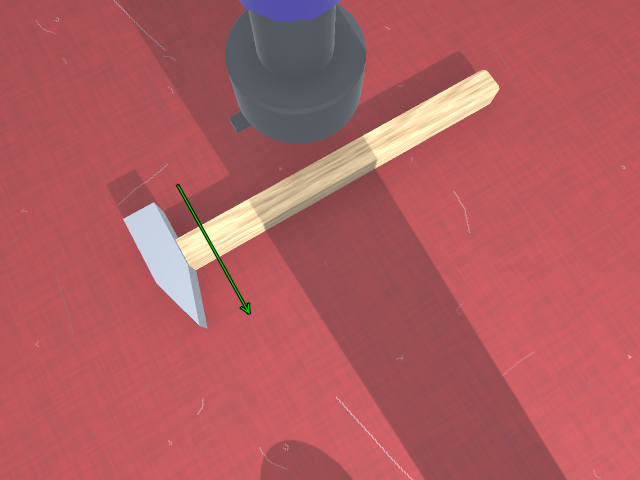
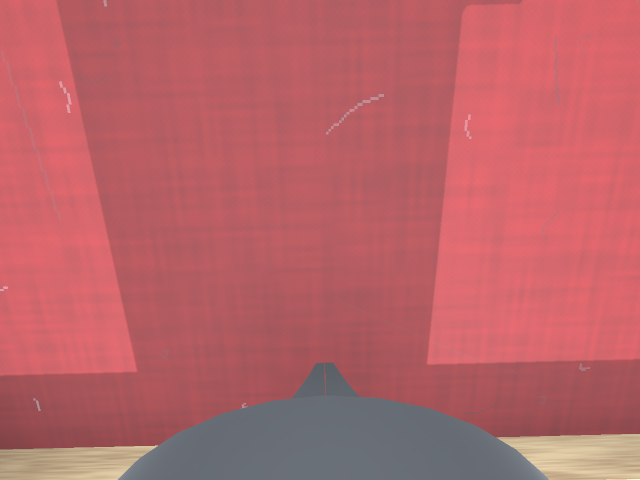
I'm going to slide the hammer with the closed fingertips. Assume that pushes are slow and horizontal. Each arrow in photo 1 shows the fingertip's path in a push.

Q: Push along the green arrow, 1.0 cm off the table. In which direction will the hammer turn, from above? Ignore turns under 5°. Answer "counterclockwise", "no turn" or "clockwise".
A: clockwise
